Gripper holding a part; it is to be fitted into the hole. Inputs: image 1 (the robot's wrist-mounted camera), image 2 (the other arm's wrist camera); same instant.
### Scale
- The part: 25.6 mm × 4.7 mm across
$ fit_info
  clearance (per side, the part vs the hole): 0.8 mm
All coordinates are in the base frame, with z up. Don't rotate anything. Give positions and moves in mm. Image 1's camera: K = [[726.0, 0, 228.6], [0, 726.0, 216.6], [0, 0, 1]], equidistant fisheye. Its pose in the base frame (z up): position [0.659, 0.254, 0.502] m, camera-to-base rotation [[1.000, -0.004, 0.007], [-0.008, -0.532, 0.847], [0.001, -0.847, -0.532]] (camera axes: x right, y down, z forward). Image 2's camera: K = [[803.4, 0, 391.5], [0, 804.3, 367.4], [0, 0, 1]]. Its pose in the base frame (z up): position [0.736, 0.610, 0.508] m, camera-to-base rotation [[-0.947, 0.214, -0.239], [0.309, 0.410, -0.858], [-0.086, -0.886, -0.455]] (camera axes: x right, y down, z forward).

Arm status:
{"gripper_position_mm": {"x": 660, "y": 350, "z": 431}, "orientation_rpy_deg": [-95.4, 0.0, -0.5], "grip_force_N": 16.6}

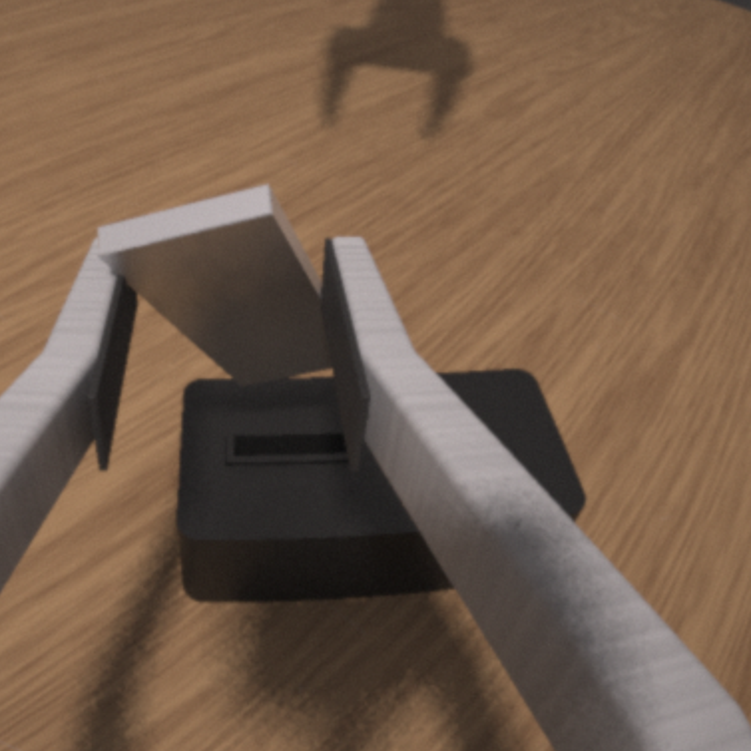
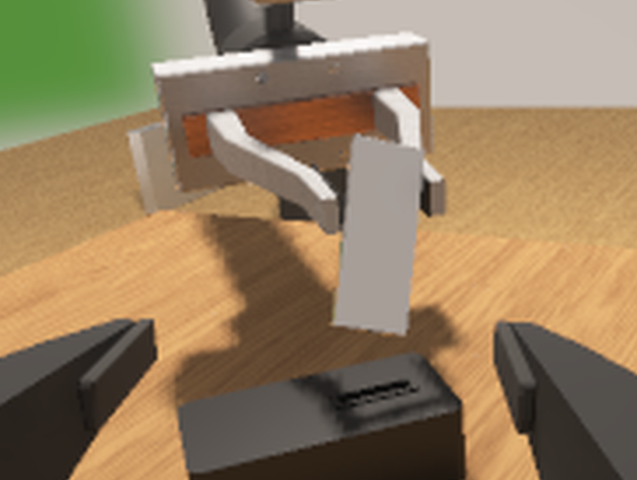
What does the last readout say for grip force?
16.6 N
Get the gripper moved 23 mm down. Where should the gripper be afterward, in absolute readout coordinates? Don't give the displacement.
{"x": 660, "y": 350, "z": 408}
